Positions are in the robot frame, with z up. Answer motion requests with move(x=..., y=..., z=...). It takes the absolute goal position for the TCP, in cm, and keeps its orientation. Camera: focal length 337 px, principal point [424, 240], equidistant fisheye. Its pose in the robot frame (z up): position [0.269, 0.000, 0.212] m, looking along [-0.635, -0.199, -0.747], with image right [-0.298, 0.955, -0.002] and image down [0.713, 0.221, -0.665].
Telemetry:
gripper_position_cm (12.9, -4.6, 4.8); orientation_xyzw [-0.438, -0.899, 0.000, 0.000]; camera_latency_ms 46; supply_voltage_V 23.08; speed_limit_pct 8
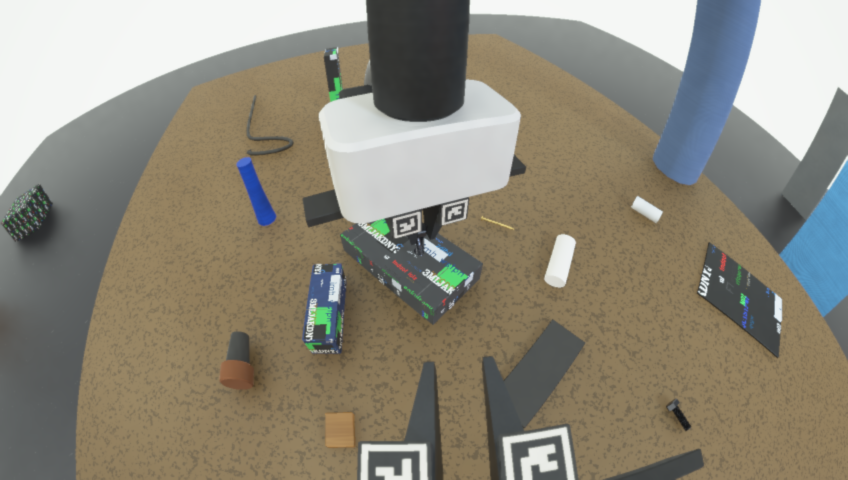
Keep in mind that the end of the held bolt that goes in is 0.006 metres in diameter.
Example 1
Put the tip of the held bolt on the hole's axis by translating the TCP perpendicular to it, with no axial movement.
move(x=11.9, y=-5.1, z=4.8)
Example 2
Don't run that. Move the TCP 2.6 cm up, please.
move(x=12.9, y=-4.6, z=7.4)
